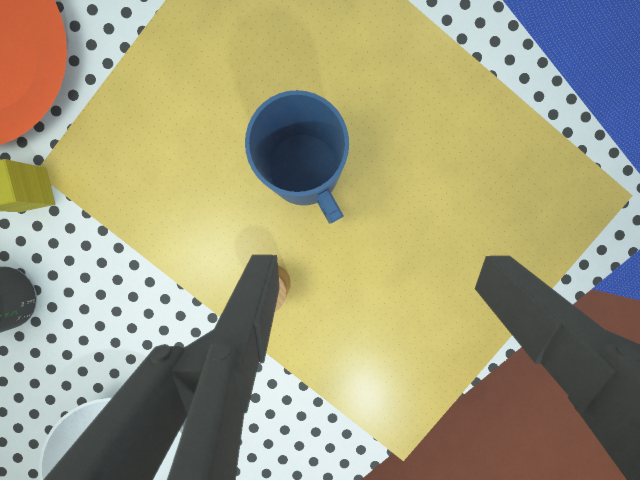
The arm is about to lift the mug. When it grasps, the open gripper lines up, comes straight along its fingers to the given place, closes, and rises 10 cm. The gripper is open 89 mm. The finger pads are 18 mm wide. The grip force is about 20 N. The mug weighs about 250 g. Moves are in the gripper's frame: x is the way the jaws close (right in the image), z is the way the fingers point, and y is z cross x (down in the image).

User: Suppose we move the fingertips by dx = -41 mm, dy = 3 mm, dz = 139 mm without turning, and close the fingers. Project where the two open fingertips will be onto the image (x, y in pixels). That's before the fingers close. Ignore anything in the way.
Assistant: (253, 186) and (352, 186)

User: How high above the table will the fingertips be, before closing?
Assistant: 72 mm

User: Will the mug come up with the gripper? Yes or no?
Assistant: Yes
